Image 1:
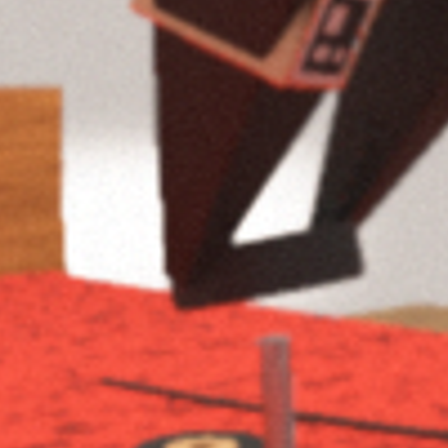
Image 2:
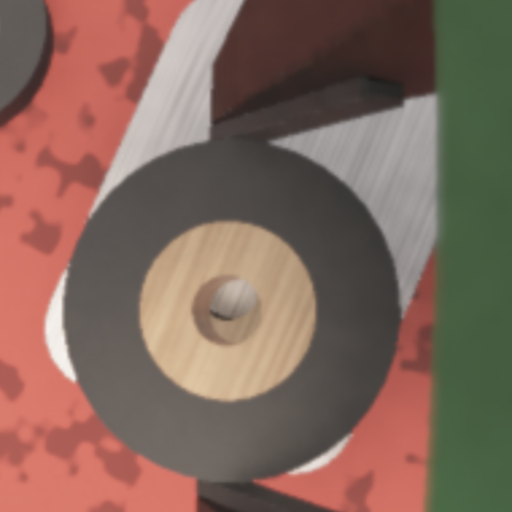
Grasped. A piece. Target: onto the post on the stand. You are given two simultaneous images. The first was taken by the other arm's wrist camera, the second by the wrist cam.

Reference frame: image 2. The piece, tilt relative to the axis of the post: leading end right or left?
right
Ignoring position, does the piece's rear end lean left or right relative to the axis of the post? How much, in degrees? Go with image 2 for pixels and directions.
11° left
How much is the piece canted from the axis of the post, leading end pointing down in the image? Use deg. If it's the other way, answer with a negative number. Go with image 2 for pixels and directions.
+1
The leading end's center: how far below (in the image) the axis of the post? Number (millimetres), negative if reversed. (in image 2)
+2
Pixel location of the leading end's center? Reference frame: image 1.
(270, 294)
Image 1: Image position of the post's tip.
(274, 338)
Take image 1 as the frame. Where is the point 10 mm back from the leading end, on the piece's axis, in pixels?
(259, 240)
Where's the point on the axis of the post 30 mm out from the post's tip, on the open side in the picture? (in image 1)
(268, 175)
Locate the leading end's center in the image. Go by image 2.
(241, 311)
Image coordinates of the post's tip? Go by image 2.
(232, 293)
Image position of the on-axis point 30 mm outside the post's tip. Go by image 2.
(243, 287)
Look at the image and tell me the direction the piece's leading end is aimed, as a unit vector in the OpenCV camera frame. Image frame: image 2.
[0.25, 0.03, 0.97]
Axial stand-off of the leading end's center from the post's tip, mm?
9 mm
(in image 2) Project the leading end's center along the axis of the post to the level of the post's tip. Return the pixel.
(238, 311)
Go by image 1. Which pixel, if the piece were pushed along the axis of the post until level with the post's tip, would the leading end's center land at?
(272, 340)
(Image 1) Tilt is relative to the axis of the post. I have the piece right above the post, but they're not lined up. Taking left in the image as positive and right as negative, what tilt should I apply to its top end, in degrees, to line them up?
-9°
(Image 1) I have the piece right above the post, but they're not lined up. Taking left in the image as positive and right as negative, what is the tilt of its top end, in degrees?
9°
